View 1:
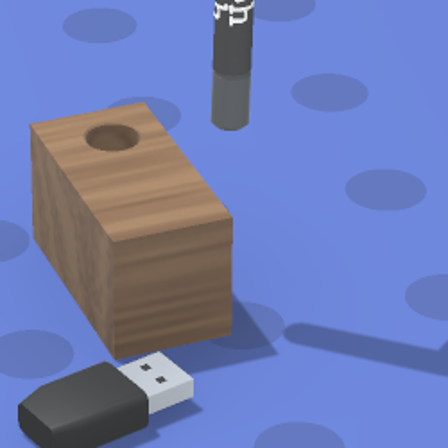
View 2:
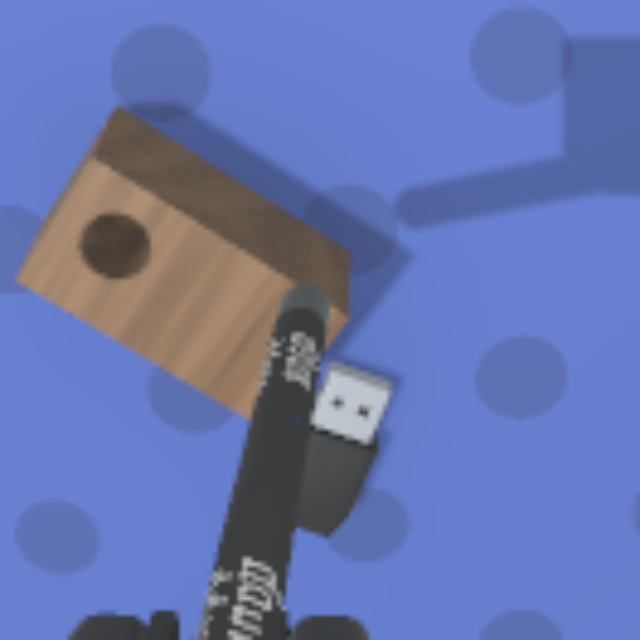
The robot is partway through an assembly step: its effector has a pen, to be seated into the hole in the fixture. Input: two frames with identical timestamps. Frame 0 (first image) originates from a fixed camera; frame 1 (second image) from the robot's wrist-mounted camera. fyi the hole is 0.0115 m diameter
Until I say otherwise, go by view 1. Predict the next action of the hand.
Tilt the pen's back end 6° toward the camera, pivoting on its leading end. Shift the pen 24.0 mm left and 20.9 mm away from the camera. Then slide it straight in.

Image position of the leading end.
(229, 125)

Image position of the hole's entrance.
(112, 136)

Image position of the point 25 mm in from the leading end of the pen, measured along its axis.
(234, 9)

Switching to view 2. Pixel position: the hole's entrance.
(115, 247)

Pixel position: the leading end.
(305, 305)

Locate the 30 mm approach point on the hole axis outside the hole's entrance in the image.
(86, 326)

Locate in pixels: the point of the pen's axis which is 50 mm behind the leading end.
(278, 433)

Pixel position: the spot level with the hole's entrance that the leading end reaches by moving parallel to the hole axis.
(308, 267)

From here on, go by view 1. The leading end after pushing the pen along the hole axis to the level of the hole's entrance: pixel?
(229, 188)

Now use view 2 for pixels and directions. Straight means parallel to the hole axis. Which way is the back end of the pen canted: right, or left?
It's canted left.

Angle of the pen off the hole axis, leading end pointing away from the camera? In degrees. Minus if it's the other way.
5

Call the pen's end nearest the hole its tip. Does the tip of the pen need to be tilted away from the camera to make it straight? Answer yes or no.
no
